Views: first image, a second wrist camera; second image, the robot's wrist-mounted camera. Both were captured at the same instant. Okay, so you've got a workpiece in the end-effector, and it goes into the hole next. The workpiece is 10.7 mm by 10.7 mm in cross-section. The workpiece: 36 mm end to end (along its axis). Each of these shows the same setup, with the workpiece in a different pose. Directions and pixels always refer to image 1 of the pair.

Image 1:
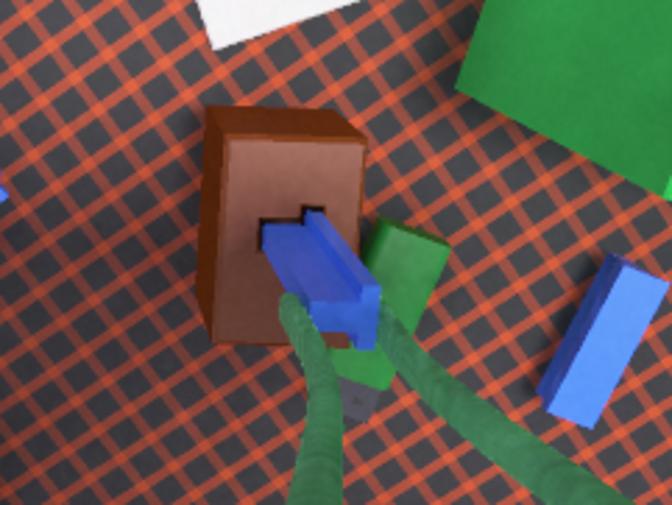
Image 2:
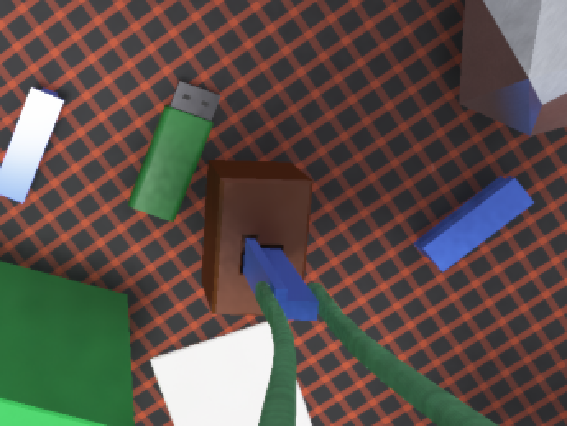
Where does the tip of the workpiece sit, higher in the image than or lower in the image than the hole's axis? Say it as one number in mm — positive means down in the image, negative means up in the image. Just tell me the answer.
0.0
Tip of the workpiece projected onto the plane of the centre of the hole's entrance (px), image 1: (290, 235)
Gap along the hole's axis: 0.8 mm

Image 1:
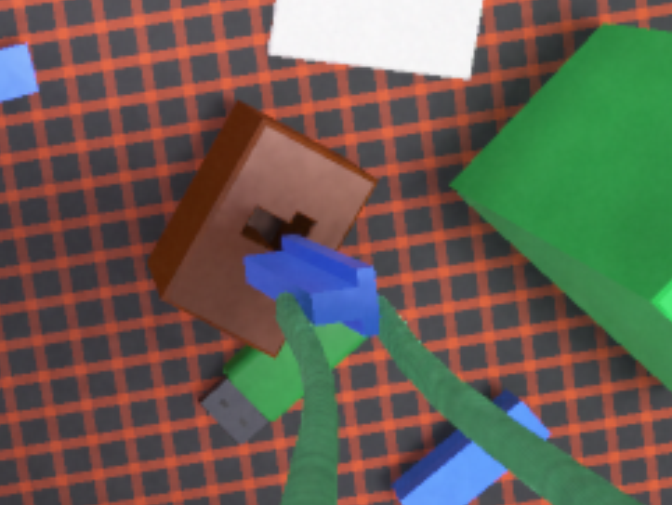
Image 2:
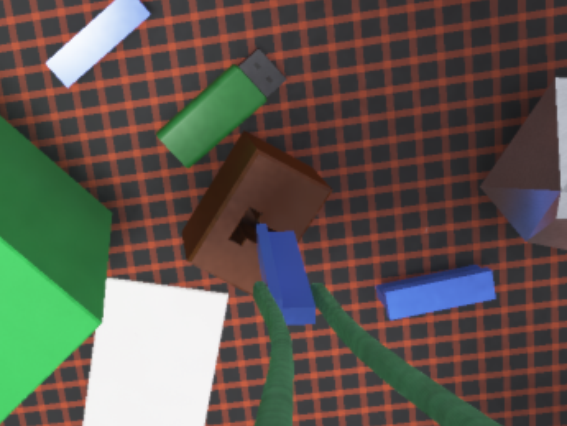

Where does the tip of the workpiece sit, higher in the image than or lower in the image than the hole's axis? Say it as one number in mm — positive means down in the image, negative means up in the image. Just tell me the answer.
2.7
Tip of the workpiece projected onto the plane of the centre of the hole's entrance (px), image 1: (258, 247)
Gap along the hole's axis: 11.5 mm
